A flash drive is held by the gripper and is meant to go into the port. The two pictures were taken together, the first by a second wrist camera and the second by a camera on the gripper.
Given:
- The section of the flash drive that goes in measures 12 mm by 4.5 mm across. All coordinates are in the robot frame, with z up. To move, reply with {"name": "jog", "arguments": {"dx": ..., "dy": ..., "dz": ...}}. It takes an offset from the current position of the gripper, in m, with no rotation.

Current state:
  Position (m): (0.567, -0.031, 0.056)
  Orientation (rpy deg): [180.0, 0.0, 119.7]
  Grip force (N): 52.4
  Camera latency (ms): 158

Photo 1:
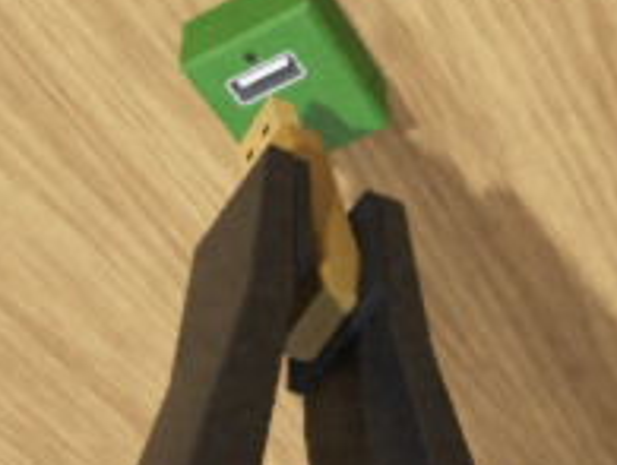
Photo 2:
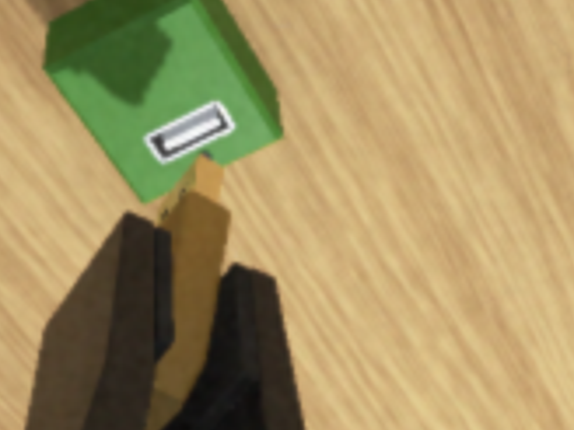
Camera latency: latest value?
158 ms
